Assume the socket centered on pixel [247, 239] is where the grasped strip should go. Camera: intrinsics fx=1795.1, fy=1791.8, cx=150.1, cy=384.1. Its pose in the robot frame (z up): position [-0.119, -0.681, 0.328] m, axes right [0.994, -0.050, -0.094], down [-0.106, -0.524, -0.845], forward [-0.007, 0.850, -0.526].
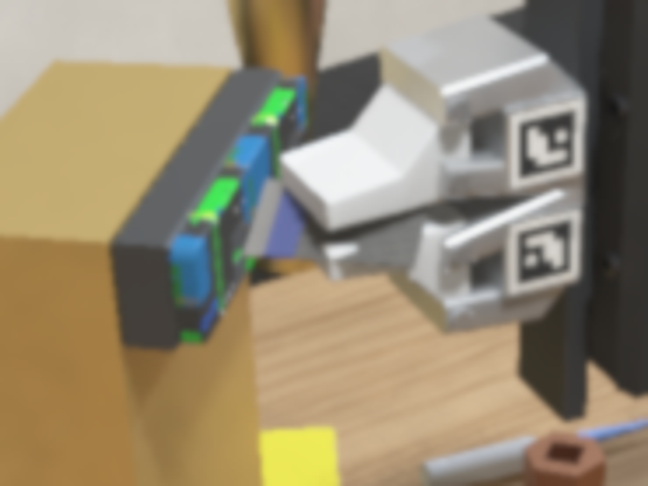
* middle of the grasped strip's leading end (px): (255, 216)
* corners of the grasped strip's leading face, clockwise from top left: (266, 180), (266, 182), (244, 254), (243, 252)
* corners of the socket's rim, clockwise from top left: (259, 214), (260, 221), (235, 264), (234, 257)
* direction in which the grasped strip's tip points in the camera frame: [-0.95, -0.09, 0.31]
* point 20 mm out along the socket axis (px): (332, 244)
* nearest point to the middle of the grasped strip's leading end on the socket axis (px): (320, 243)
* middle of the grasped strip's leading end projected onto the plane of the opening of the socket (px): (173, 211)
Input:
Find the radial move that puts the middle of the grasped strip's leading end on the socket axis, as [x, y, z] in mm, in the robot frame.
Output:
[17.4, 45.1, -31.4]
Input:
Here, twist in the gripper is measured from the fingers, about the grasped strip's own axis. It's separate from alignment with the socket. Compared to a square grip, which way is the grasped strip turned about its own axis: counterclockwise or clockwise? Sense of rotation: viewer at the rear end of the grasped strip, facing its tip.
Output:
counterclockwise
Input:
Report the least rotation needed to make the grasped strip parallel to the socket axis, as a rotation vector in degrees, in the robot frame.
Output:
[0, 0, 0]
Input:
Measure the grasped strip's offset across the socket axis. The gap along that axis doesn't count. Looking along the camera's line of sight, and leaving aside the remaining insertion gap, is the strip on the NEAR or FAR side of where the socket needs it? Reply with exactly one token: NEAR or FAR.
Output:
NEAR
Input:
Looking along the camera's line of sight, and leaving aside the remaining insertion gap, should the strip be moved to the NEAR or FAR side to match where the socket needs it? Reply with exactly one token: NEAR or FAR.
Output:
FAR
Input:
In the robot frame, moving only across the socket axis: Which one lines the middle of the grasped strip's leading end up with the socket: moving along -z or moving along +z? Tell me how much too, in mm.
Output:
-z, 31.4 mm
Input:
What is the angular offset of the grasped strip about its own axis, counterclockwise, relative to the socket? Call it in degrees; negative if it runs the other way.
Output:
20
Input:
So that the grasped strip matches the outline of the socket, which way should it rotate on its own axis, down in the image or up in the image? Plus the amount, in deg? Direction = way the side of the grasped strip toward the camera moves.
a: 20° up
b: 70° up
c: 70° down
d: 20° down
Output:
a
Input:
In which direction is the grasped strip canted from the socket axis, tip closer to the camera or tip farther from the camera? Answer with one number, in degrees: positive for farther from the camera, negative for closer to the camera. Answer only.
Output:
0
